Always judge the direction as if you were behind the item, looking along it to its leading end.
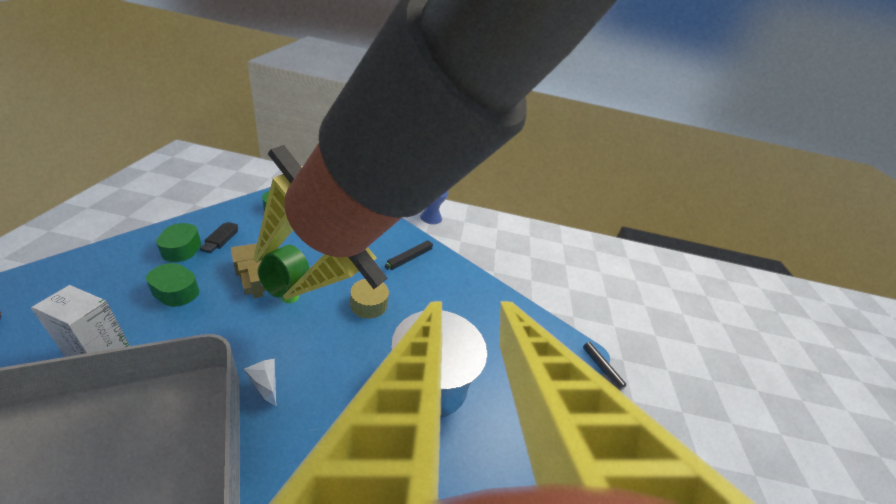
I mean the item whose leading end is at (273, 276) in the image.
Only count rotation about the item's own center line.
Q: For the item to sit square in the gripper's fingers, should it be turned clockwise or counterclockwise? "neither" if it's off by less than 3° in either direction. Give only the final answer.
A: counterclockwise
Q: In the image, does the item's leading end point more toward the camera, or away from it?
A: toward
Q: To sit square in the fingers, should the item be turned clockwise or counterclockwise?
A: counterclockwise
